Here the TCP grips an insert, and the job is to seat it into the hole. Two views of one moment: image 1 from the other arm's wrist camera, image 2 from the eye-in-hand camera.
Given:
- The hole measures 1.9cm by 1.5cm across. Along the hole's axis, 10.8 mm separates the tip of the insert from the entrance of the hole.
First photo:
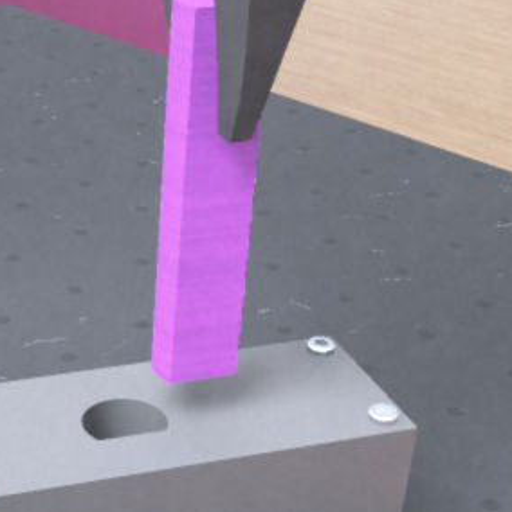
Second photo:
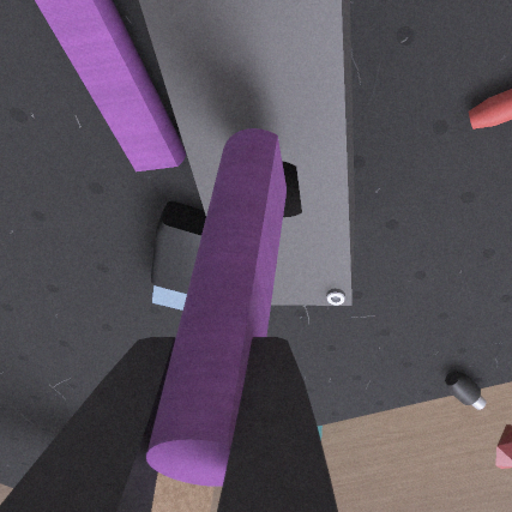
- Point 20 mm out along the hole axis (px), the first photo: (128, 342)
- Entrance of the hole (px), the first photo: (124, 421)
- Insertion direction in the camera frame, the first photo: [-0.01, 0.85, 0.53]
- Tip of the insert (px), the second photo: (261, 163)
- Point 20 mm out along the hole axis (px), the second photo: (272, 239)
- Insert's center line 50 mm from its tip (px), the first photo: (210, 150)
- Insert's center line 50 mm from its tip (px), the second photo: (231, 322)
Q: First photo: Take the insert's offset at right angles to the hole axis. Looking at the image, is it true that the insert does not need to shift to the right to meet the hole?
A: Yes
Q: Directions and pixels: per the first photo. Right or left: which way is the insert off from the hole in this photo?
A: It's off to the right.
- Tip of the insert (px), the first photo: (193, 366)
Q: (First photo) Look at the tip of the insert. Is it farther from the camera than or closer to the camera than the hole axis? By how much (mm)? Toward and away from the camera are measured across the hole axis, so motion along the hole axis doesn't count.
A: Farther, 7 mm
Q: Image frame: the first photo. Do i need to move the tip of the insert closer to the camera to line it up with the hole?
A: Yes
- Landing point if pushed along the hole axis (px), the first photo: (190, 408)
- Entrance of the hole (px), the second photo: (279, 190)
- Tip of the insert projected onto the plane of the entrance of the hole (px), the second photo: (265, 137)
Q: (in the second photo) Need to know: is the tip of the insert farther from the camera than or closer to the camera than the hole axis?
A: Closer
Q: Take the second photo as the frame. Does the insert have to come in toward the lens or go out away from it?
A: out
